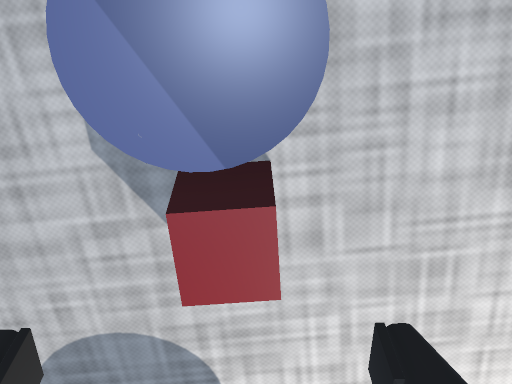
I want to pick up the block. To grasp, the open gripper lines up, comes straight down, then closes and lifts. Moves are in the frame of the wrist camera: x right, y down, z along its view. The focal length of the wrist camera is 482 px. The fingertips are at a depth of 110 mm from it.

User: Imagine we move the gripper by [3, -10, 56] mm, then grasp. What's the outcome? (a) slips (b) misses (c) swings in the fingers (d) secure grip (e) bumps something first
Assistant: b

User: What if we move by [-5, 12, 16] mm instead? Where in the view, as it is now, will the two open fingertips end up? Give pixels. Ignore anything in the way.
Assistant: [46, 377] and [338, 372]

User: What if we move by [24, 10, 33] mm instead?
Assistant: [168, 346] and [423, 342]

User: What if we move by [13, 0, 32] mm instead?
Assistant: [131, 315] and [388, 311]

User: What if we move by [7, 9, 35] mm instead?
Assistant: [113, 343] and [366, 339]

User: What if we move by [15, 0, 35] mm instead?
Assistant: [140, 312] and [392, 308]
